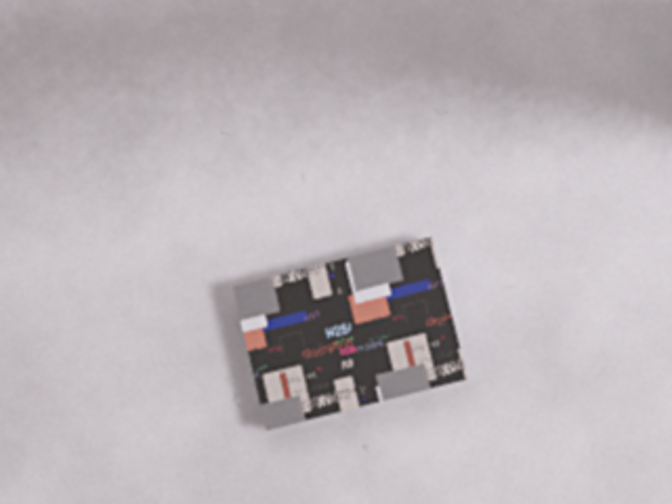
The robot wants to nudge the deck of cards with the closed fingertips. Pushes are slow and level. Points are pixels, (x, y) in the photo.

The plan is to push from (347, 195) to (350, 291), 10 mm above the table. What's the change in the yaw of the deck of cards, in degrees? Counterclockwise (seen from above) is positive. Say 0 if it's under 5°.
0

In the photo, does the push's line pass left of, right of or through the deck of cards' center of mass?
Through it

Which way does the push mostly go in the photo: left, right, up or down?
down
